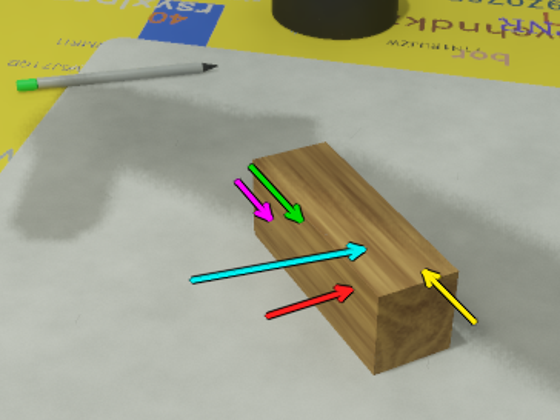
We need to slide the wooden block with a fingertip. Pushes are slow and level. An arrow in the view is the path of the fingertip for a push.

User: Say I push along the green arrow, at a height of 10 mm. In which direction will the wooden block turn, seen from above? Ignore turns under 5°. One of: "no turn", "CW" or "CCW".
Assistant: no turn
